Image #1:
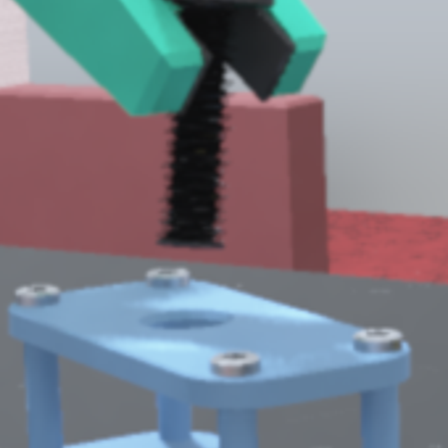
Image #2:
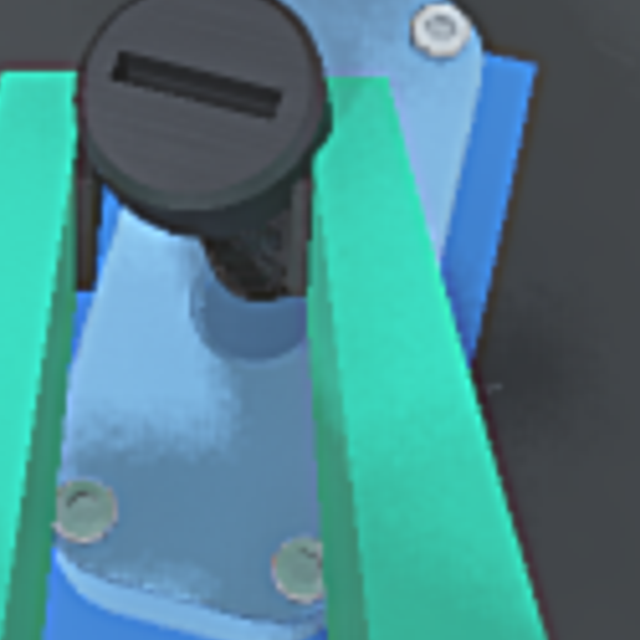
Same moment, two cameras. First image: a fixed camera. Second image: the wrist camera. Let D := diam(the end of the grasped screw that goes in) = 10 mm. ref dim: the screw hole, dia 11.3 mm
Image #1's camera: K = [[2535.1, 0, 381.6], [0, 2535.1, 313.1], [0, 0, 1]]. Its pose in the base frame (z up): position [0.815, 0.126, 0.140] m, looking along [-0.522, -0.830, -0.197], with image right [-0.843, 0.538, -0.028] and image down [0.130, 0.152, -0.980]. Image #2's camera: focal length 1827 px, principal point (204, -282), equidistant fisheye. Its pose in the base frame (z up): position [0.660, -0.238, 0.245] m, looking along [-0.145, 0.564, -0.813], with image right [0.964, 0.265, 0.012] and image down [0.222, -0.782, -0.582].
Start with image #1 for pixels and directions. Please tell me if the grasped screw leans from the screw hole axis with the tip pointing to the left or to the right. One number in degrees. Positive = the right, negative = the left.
-6
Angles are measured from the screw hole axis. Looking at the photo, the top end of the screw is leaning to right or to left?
right
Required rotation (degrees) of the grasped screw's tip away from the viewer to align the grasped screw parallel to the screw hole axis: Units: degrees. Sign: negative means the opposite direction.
7
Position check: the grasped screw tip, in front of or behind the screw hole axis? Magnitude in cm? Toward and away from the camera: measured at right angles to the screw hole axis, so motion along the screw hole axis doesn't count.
In front, 0.12 cm
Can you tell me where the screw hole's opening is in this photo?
(186, 319)
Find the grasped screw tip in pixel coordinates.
(190, 246)
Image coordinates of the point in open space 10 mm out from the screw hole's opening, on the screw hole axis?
(183, 248)
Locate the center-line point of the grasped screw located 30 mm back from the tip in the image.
(204, 30)
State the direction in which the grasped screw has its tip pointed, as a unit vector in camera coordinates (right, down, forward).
[-0.07, 1.00, 0.07]
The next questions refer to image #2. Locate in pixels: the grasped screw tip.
(263, 255)
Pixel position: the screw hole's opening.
(258, 303)
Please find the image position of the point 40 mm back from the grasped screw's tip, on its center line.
(198, 93)
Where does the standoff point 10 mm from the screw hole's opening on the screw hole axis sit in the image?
(262, 272)
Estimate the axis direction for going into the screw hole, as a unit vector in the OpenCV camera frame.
[-0.01, 0.58, 0.81]
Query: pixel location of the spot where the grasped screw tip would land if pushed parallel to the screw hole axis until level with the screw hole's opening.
(258, 289)
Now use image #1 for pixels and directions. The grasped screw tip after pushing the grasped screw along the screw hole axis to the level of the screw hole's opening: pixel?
(193, 320)
